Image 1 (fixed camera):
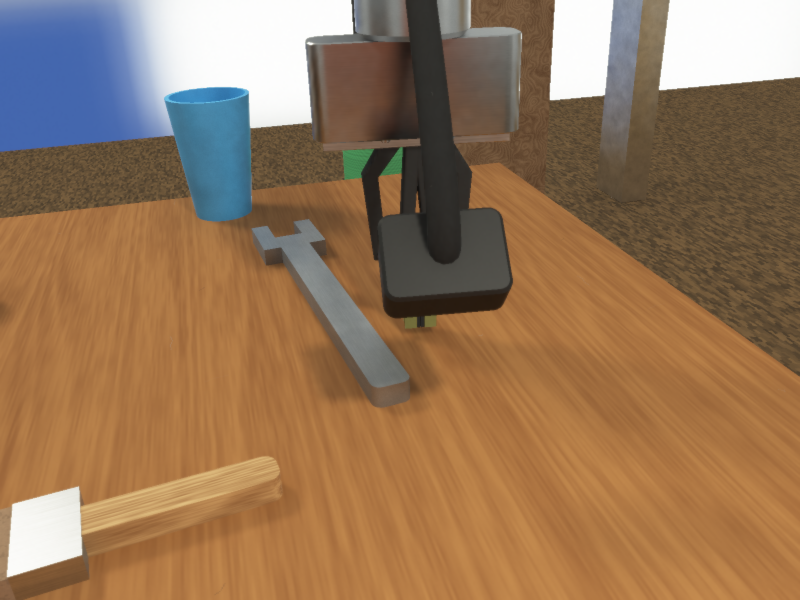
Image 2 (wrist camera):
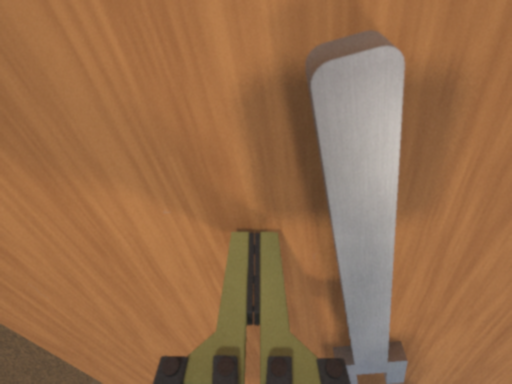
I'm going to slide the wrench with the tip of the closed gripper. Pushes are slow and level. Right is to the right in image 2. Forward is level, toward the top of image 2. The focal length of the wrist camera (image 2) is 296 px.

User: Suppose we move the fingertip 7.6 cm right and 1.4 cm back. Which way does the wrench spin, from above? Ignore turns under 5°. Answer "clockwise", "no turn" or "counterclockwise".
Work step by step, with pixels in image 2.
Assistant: The push goes from [254, 239] to [425, 261].
In image 2, it goes mostly right.
The center of mass is at [365, 309].
The push's line passes above the center of mass.
Pushing right, above the center of mass, turns it clockwise.
Answer: clockwise

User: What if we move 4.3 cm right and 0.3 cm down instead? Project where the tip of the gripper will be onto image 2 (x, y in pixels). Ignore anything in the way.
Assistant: [356, 234]

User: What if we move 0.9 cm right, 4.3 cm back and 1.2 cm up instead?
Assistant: [272, 315]

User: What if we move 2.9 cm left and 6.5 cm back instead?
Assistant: [203, 311]

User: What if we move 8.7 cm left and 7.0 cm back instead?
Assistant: [104, 315]
